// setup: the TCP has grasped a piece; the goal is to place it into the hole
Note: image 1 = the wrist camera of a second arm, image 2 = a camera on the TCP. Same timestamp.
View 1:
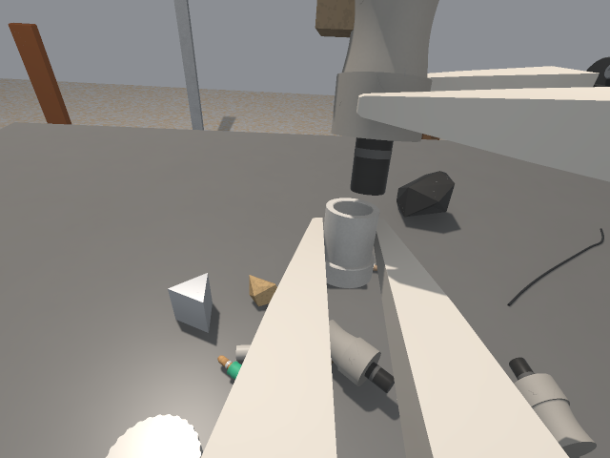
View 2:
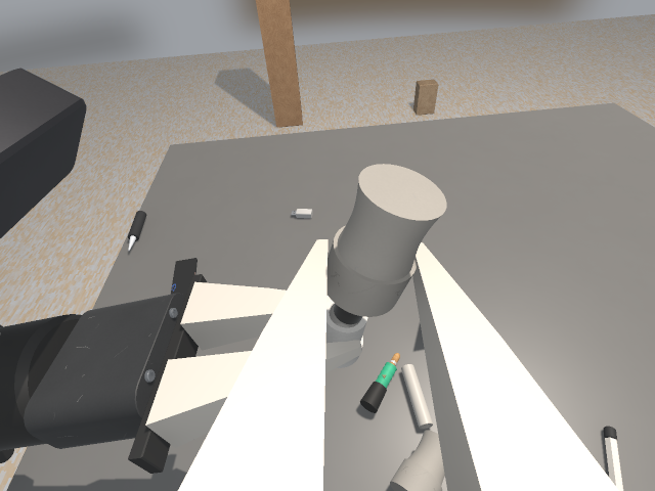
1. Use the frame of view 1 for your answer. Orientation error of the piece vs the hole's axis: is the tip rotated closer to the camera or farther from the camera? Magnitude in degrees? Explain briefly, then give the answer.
If it were straight, the piece would be seen about 72° from end-on
It's seen about 79° from end-on
Its rear end leans 79 - 72 = 7° farther from the camera, so its tip points closer to the camera
=> 7° closer
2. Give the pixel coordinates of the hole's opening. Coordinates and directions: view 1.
[352, 207]
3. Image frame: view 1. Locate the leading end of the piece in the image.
[367, 191]
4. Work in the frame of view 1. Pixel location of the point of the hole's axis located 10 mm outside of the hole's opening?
[356, 180]
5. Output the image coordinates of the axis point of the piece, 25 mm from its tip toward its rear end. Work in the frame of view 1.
[378, 116]
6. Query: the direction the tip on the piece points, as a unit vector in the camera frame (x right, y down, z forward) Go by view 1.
[-0.08, 0.94, 0.35]
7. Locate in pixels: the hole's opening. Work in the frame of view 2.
[345, 313]
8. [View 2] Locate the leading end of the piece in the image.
[347, 312]
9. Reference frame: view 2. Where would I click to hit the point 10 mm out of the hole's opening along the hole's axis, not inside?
[348, 298]
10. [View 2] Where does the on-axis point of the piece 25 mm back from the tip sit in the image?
[365, 272]
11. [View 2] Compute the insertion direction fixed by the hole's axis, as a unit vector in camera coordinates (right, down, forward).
[-0.10, 0.70, 0.70]
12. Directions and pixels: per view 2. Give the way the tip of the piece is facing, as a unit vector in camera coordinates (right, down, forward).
[-0.22, 0.69, 0.69]
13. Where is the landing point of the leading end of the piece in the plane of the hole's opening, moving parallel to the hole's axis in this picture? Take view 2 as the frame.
[345, 321]
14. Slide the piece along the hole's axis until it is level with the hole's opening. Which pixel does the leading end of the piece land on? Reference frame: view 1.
[364, 208]
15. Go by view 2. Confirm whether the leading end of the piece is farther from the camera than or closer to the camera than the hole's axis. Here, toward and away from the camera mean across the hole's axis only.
closer
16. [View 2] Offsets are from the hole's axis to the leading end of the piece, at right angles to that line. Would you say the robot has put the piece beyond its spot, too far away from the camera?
No
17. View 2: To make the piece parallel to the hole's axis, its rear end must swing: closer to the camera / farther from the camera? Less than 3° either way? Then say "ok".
ok
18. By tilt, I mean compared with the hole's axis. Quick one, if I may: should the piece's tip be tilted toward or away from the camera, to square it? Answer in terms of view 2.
Away
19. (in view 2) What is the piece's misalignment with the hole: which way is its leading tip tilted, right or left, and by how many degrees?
Left, 7 degrees
